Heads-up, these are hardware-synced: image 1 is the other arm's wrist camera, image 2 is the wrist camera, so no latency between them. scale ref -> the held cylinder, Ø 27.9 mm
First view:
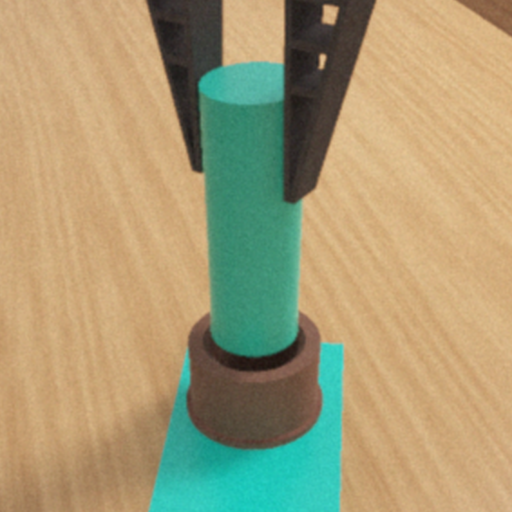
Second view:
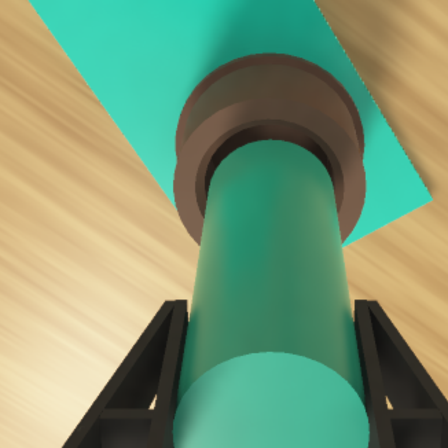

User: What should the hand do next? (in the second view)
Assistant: It's lined up and straight, so guide it straight in.
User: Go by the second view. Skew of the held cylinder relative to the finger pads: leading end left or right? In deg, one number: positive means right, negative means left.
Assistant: 0
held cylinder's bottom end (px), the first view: x=254, y=329
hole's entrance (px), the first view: x=254, y=339
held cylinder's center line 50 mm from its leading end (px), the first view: x=253, y=185
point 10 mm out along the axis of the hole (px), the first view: x=253, y=314
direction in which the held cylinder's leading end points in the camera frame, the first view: [0.06, 0.70, 0.72]
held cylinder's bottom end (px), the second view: x=271, y=198
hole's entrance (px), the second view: x=269, y=188
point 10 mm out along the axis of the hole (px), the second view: x=269, y=208
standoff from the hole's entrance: 3.6 mm
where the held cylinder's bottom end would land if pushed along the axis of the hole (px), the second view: x=271, y=191
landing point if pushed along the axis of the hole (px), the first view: x=254, y=338
